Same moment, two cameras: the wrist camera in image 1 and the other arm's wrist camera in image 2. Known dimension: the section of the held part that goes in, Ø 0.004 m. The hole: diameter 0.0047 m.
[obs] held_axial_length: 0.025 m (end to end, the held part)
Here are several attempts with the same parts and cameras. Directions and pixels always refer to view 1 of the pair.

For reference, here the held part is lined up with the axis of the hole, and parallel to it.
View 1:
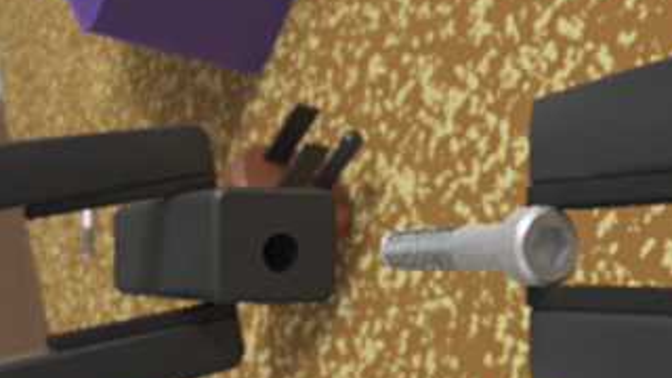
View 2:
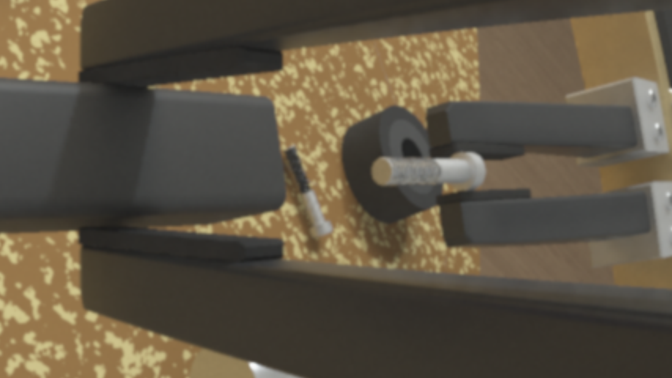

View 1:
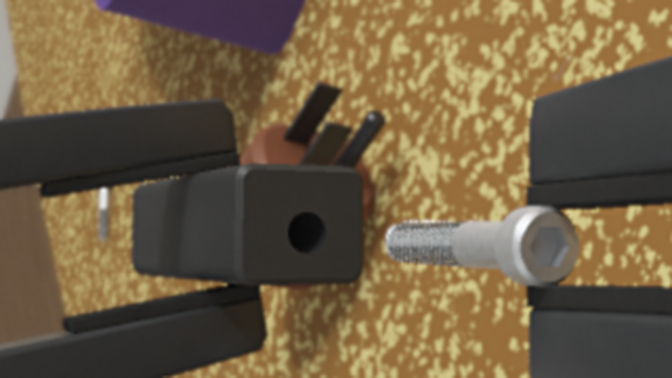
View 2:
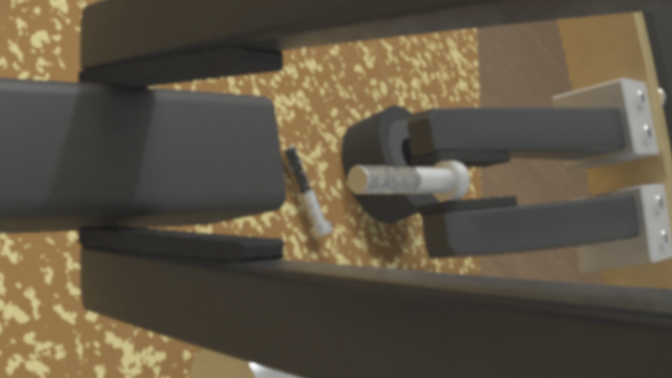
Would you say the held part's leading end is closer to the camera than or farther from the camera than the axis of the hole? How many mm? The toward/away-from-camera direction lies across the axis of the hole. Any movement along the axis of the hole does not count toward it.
farther, 0.1 mm
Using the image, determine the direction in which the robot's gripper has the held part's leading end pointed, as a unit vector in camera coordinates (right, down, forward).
[-0.50, -0.03, 0.86]

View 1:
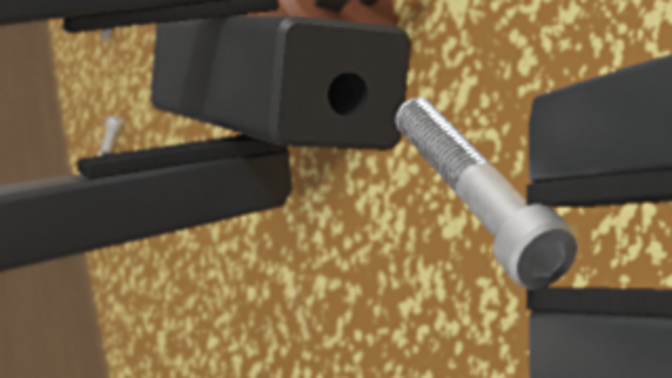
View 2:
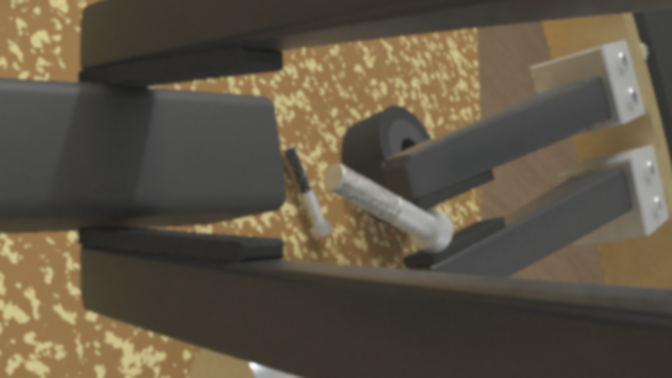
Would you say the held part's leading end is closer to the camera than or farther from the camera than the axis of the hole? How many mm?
closer, 0.9 mm
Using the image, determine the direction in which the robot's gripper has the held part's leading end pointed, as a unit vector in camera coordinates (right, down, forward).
[-0.45, -0.53, 0.72]
